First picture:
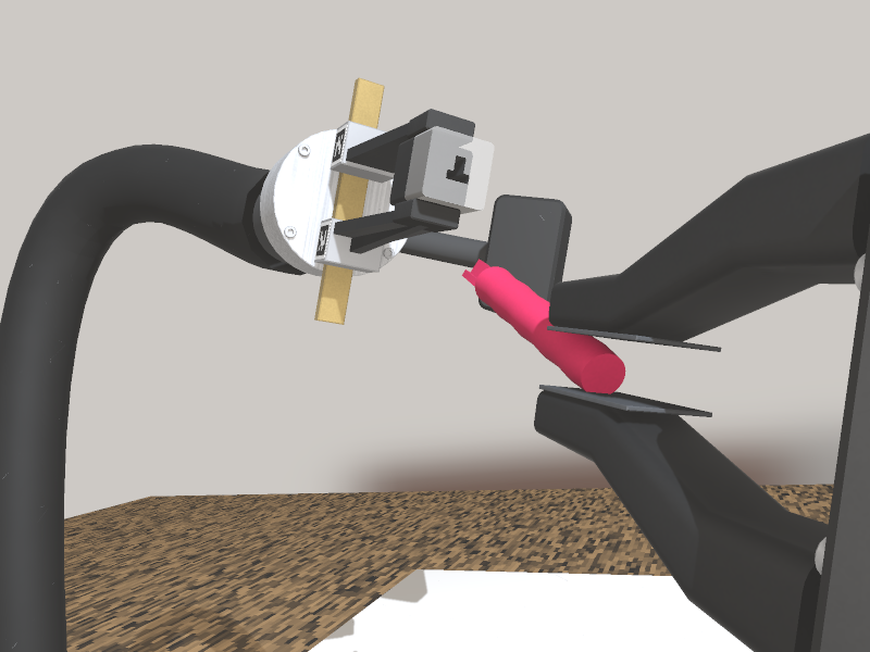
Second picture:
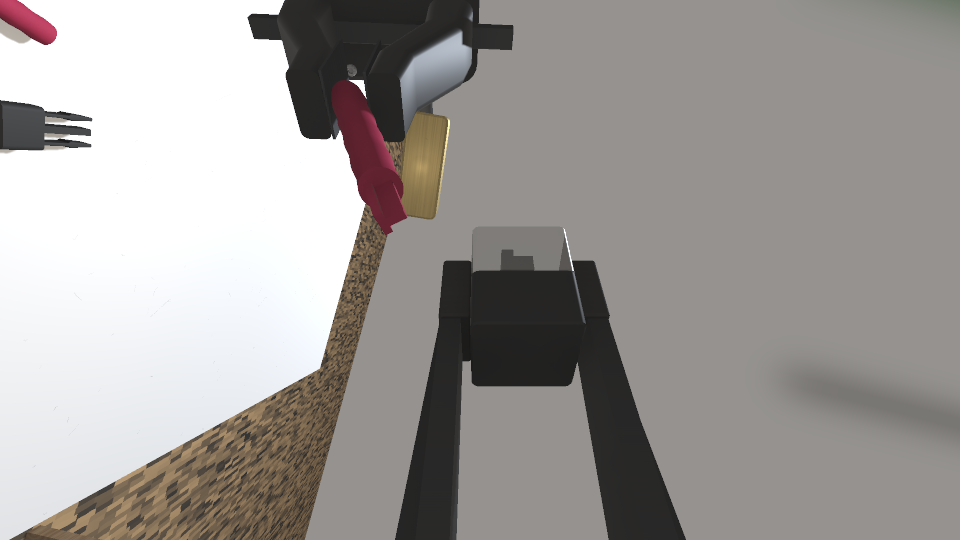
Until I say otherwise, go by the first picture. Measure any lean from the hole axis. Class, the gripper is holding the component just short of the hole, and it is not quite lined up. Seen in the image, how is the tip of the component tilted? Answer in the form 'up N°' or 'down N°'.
up 20°

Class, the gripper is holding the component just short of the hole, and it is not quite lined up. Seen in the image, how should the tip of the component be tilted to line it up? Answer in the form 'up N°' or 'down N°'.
down 20°

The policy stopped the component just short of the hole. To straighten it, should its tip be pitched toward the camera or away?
Its tip should be pitched toward the camera.

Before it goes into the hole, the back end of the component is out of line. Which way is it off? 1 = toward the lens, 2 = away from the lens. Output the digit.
1

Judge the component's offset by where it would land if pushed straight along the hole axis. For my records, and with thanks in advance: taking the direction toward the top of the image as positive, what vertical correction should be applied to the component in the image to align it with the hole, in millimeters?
+29.4 mm

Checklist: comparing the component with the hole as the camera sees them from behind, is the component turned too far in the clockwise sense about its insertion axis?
Yes

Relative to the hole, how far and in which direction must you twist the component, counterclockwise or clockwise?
Twist it 16° counterclockwise.
